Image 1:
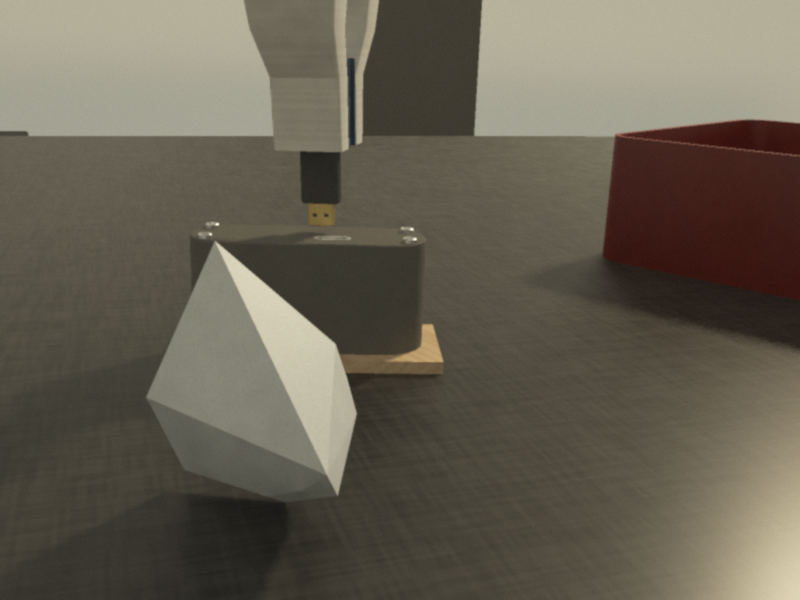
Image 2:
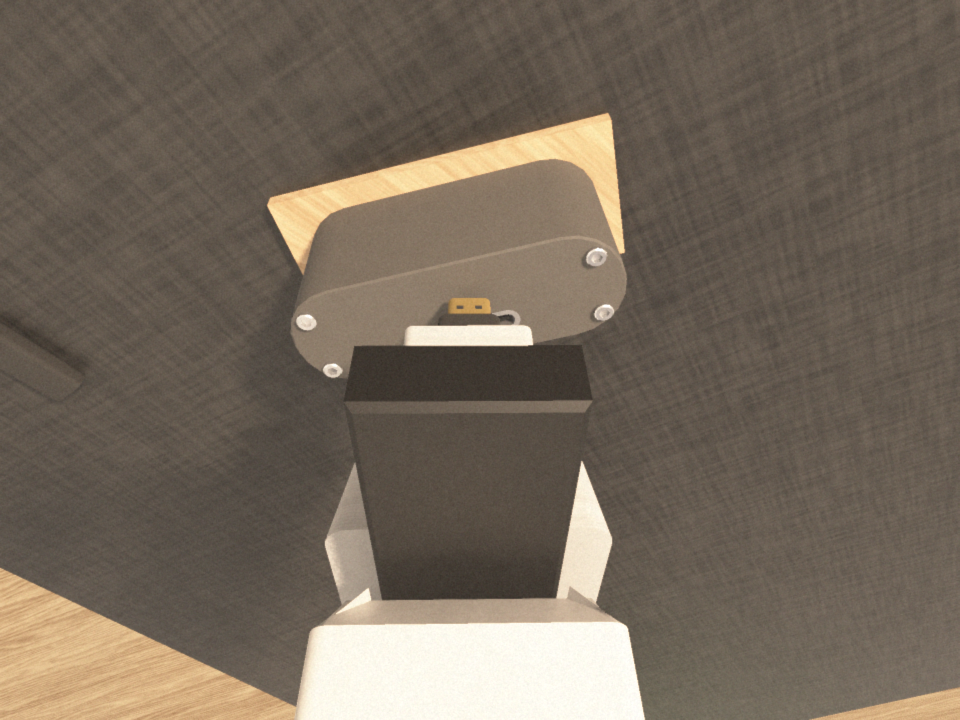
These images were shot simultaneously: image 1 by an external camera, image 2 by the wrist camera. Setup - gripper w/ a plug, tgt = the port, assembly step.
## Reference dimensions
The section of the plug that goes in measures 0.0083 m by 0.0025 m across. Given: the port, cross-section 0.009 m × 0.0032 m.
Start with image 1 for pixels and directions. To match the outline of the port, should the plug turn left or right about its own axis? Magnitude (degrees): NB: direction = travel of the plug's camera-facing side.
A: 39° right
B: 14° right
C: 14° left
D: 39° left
B
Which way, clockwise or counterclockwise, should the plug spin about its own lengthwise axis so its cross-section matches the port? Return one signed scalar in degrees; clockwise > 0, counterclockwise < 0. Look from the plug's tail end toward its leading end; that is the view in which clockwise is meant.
-14
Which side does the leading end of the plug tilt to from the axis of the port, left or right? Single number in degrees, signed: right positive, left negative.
2
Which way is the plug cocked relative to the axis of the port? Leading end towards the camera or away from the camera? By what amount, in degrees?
1° towards
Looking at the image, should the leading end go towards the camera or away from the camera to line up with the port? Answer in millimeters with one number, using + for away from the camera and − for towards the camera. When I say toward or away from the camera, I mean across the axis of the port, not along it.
-8
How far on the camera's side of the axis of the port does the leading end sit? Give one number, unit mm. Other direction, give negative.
-8
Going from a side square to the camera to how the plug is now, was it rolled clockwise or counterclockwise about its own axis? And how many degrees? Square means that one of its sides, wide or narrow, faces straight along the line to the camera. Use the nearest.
16° clockwise
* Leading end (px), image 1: (321, 225)
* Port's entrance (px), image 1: (332, 238)
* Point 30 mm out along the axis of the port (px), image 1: (333, 136)
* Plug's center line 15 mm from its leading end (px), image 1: (320, 176)
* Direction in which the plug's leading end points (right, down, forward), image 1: [0.00, 0.96, 0.27]
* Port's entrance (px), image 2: (494, 322)
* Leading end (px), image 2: (469, 302)
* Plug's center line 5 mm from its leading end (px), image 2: (469, 317)
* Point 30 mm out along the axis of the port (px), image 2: (504, 429)
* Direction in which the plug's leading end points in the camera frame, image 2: [-0.01, -0.67, 0.74]
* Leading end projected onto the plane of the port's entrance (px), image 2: (468, 296)
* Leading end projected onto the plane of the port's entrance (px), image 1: (321, 232)
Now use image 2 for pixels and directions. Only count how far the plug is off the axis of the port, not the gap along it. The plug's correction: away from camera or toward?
Away from the camera.
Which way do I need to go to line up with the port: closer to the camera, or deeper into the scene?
Deeper into the scene.
